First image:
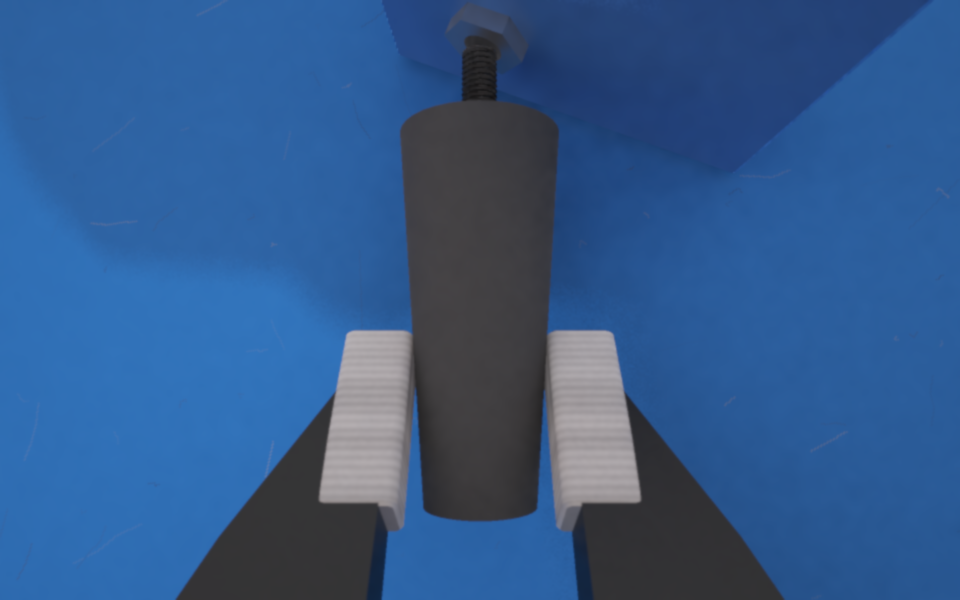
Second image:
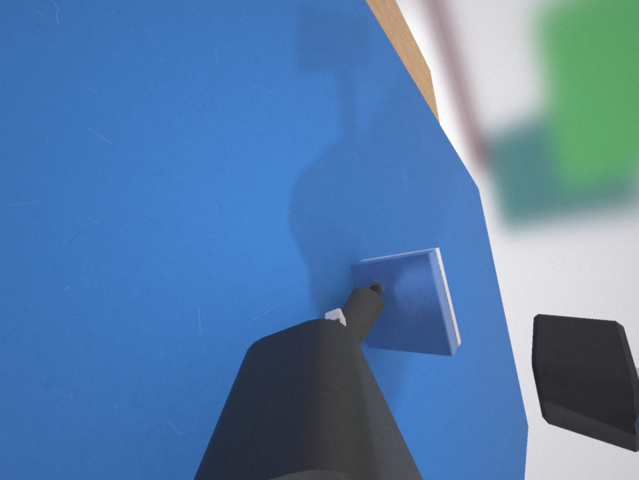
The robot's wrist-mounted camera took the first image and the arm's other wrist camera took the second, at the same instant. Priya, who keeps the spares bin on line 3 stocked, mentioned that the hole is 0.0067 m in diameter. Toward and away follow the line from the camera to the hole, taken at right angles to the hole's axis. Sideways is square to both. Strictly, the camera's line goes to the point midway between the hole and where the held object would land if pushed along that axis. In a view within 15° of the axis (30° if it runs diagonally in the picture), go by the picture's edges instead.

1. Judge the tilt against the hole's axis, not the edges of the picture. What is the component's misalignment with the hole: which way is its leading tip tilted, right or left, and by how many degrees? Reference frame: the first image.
Left, 21.3 degrees
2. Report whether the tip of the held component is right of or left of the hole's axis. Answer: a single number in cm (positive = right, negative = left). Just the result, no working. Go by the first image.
-0.02
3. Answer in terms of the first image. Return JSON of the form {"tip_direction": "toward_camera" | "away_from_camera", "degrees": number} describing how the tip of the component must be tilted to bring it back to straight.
{"tip_direction": "toward_camera", "degrees": 5.0}
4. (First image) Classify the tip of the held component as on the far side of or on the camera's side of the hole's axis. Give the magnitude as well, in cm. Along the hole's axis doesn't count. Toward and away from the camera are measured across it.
Camera's side, 0.02 cm
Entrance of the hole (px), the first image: (482, 48)
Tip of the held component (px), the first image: (479, 53)
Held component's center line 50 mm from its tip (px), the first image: (480, 353)
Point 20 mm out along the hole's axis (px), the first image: (437, 155)
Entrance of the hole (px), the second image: (374, 288)
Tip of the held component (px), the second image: (373, 289)
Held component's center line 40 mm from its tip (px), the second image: (352, 325)
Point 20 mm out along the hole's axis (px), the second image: (361, 296)
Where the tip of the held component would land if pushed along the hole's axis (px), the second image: (374, 288)
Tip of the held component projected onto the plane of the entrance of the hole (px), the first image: (481, 47)
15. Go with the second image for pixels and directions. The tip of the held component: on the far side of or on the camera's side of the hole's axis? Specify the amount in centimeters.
Camera's side, 0.02 cm
